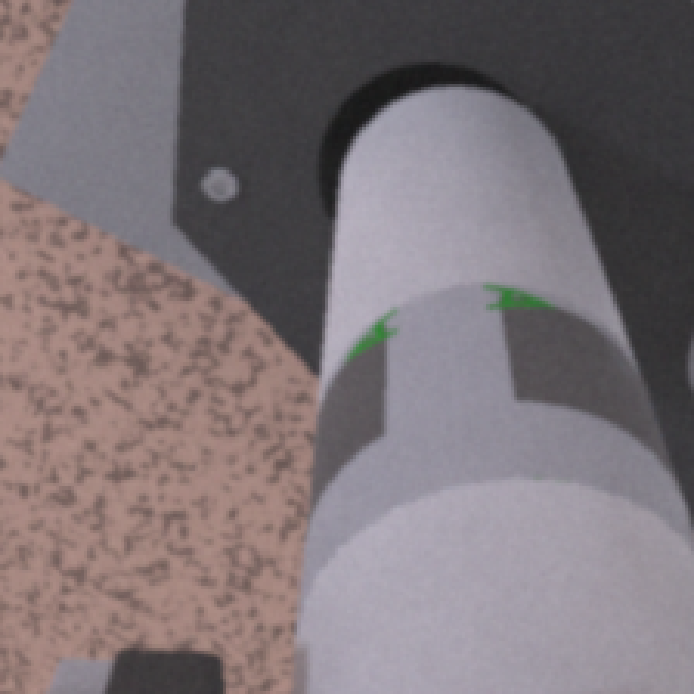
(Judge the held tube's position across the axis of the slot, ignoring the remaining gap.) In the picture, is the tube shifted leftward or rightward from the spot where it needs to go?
It's shifted rightward.

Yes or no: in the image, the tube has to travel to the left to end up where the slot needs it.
Yes

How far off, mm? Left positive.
-2.4 mm

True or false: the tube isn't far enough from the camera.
False

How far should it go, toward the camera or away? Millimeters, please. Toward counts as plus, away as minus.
+1.8 mm
